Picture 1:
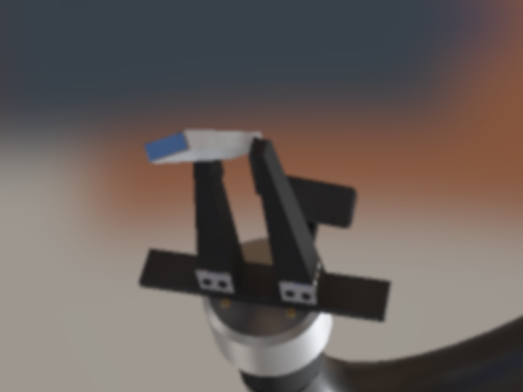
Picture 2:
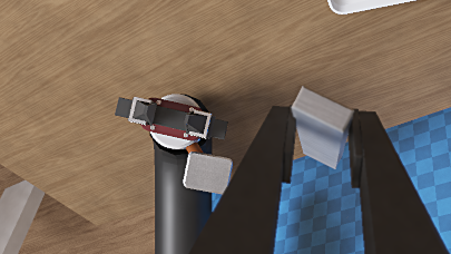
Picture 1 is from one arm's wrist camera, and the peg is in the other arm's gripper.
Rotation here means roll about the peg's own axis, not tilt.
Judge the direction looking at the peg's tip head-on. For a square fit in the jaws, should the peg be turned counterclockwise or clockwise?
Clockwise
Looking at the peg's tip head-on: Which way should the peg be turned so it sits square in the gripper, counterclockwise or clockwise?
Clockwise
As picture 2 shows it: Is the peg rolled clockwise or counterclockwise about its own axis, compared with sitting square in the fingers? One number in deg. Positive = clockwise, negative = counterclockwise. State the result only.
23
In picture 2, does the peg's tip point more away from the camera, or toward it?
Away
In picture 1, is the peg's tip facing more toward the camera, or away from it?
Toward
